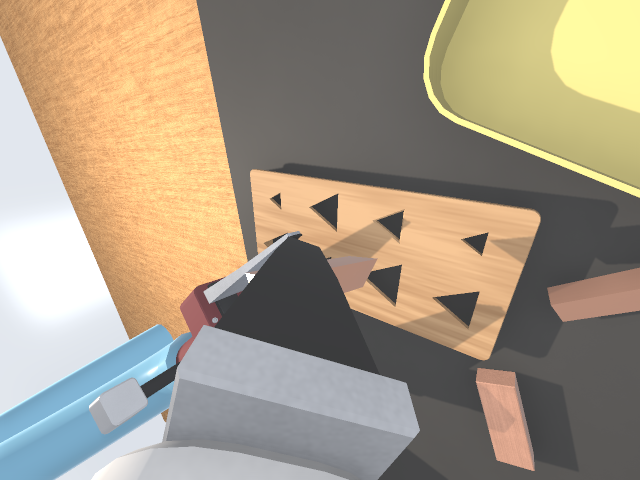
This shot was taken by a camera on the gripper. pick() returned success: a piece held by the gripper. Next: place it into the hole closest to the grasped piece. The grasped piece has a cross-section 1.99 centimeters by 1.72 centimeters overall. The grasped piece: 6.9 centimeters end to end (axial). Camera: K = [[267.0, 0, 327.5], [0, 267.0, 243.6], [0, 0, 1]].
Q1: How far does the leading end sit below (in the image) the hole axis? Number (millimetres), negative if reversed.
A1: 13.0

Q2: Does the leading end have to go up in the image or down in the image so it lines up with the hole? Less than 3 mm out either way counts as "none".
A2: Up

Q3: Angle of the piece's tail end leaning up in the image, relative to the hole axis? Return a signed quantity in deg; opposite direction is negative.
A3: 14

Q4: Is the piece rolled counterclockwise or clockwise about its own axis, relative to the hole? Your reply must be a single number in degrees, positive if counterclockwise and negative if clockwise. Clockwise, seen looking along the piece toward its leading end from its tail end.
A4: -16

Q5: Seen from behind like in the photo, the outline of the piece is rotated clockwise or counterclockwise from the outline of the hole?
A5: clockwise

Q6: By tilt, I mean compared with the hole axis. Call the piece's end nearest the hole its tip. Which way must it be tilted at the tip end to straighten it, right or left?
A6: left

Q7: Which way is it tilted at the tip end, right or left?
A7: right

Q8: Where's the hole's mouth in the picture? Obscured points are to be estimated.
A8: [392, 224]

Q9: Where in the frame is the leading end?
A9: [362, 267]

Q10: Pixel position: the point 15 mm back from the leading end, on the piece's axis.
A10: [346, 270]

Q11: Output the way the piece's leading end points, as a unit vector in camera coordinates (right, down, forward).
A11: [0.67, -0.07, 0.74]

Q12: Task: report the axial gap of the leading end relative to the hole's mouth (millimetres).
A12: 42.5

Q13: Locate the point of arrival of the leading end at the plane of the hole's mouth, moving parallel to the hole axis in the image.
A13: [389, 242]
